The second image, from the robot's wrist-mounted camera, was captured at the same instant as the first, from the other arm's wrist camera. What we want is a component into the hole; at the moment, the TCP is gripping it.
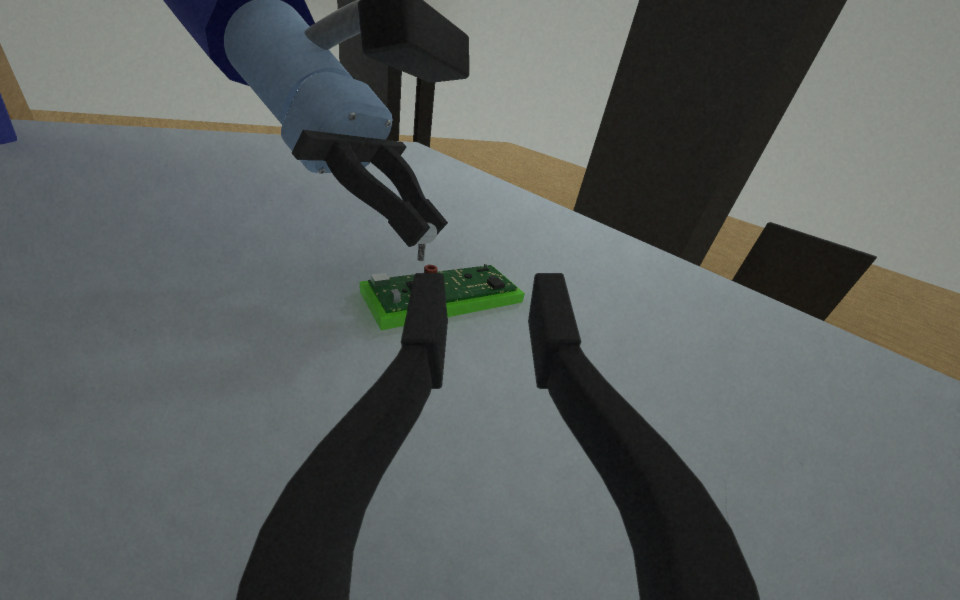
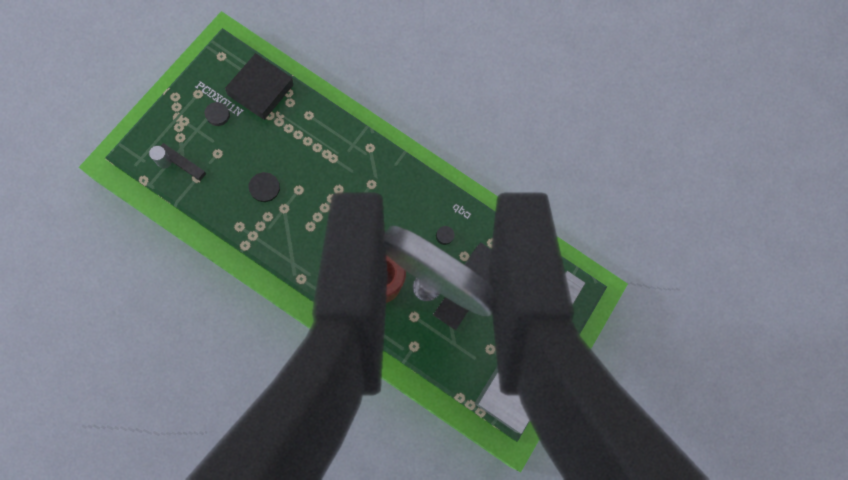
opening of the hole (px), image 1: (431, 267)
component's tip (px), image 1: (420, 260)
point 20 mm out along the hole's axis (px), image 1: (433, 241)
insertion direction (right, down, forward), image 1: [-0.17, 0.84, 0.52]
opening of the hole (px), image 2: (381, 272)
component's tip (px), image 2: (426, 287)
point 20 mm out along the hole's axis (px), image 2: (387, 249)
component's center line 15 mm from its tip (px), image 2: (435, 276)
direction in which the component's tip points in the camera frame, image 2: [-0.09, 0.20, 0.98]
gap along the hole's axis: 7.4 mm
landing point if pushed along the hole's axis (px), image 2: (421, 293)
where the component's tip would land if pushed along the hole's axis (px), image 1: (420, 269)
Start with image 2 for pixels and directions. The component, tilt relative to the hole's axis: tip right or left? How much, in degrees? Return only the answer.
1.7° right
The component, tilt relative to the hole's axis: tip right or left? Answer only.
right
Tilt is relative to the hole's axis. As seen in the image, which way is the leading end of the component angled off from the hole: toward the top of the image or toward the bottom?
top
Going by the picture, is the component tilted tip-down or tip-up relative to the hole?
tip-up
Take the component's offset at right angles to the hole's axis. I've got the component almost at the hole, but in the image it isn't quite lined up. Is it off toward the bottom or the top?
bottom
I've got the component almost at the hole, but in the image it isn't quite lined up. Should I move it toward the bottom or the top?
top
